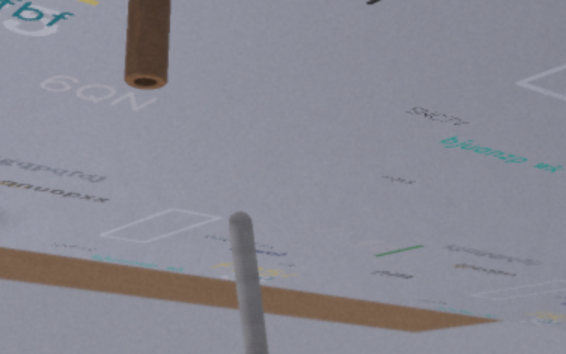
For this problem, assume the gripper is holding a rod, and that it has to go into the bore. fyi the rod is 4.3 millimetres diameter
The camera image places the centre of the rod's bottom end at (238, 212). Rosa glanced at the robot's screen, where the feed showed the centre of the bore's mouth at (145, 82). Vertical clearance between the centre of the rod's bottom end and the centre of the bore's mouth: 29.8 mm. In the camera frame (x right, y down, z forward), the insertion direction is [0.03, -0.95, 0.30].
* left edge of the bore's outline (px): (133, 82)
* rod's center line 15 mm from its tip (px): (249, 293)
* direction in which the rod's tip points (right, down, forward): [-0.13, -0.98, -0.15]
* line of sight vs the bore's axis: 69°
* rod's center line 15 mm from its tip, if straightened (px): (237, 296)
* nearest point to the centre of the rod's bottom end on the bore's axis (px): (138, 227)
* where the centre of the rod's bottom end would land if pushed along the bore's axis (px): (241, 56)
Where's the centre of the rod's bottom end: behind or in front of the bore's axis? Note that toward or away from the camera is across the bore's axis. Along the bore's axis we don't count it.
in front
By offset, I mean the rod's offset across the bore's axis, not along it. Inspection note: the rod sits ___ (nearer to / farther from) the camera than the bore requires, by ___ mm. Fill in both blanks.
Nearer to, 15.2 mm
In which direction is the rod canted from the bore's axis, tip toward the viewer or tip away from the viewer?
toward
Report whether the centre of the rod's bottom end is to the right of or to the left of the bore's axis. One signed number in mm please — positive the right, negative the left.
+18.4
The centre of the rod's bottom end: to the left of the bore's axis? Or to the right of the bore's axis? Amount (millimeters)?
18.4 mm right
